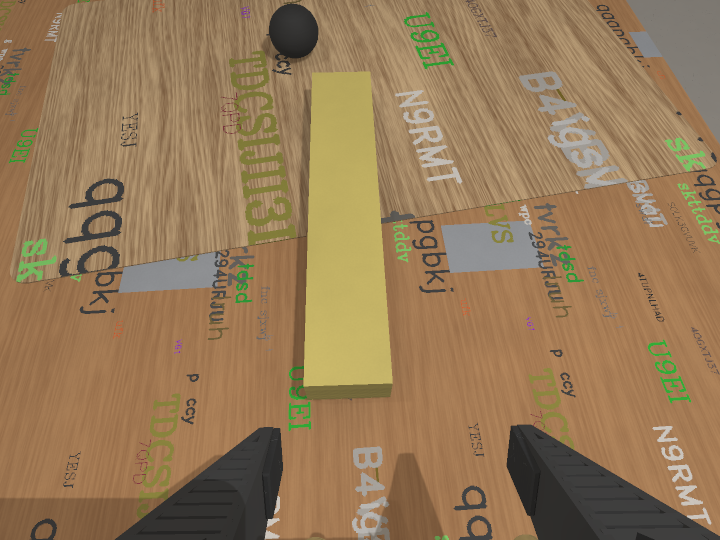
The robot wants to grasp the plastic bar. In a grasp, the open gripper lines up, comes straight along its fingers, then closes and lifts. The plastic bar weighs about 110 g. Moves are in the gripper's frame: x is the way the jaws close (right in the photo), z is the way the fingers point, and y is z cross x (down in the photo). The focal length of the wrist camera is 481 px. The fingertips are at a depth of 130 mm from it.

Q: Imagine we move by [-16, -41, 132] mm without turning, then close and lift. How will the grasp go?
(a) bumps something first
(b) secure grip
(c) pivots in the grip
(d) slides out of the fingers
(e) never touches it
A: b
